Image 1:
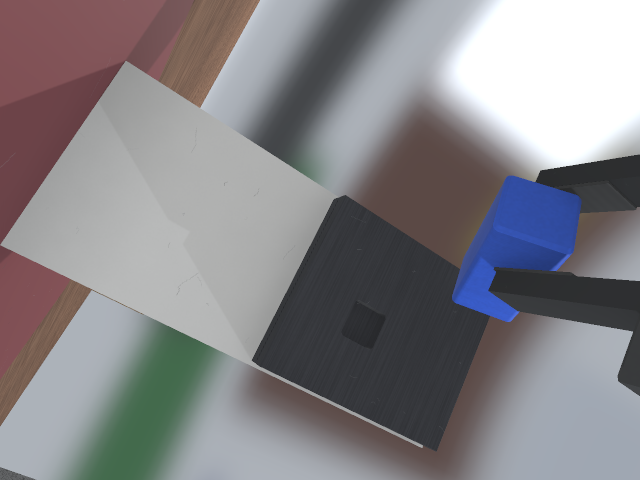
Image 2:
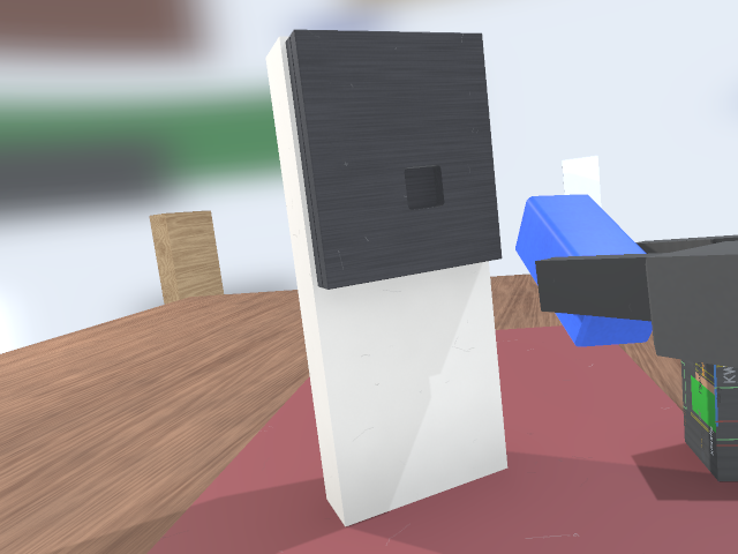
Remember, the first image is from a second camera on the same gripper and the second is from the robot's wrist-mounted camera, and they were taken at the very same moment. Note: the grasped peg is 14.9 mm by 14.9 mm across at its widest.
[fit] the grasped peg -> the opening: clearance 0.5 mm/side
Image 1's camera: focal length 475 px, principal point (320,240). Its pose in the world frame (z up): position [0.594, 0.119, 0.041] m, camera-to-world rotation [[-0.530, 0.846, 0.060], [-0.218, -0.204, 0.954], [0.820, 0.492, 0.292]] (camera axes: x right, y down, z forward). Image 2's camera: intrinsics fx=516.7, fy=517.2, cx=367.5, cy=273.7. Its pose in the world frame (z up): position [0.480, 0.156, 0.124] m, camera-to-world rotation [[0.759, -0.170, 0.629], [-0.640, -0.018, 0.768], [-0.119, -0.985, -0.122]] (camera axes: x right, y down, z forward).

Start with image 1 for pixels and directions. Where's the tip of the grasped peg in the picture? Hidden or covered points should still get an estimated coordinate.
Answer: (486,288)
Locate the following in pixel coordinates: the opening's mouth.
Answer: (364,324)
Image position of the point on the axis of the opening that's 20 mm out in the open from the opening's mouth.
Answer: (388,330)
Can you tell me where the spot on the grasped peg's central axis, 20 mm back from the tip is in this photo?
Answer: (514,246)
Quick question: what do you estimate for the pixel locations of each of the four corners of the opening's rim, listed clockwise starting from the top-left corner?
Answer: (356,298), (387,315), (371,350), (340,334)
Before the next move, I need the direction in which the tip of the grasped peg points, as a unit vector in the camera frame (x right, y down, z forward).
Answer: [-0.01, 0.53, 0.85]
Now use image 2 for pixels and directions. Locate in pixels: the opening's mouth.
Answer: (424,187)
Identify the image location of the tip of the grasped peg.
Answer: (550,222)
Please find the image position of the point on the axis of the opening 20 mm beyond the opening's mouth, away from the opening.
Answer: (453,182)
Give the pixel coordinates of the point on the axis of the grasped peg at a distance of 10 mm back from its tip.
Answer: (568,246)
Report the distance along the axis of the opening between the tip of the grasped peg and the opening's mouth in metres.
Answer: 0.0797 m
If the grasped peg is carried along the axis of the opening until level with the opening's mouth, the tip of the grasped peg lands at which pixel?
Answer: (398,227)
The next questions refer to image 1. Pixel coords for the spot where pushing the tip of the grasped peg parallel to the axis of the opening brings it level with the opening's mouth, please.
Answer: (350,281)
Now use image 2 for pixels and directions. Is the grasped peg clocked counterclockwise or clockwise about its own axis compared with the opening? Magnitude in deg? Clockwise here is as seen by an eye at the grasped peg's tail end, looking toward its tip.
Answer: 0 deg
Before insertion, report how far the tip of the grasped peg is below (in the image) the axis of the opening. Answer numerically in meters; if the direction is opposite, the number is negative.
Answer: 0.0138
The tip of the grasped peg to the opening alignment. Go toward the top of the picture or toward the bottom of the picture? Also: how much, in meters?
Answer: up, 0.0138 m
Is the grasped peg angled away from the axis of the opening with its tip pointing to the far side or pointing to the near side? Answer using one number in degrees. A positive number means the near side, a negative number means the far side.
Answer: -18
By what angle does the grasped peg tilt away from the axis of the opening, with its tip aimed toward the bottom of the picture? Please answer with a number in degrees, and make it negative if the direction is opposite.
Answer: -30
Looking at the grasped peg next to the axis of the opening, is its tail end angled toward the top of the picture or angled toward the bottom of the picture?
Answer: down
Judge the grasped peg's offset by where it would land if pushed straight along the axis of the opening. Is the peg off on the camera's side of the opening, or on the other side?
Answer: the camera's side
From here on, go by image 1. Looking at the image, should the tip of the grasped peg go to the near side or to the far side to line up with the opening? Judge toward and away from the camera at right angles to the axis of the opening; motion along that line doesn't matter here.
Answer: far side
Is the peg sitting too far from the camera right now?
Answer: No
